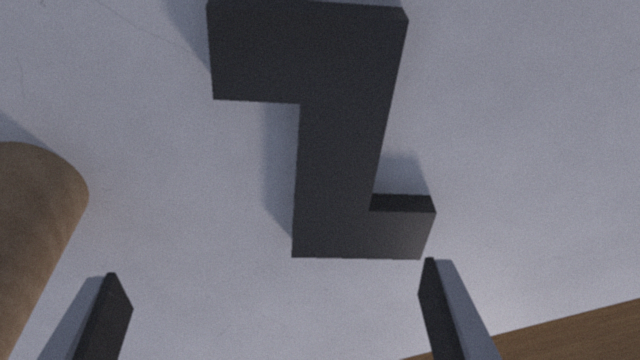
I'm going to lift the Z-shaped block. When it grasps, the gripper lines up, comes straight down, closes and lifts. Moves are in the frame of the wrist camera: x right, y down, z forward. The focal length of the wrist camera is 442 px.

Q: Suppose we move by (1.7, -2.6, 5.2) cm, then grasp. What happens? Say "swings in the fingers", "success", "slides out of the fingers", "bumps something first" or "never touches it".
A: never touches it

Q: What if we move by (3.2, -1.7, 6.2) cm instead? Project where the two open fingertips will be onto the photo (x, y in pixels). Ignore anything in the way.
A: (281, 204) and (467, 195)

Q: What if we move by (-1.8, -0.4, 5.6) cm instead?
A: (144, 241) and (339, 231)

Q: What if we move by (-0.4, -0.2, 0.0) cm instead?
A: (109, 283) and (404, 268)

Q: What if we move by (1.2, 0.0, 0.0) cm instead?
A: (175, 290) and (469, 275)
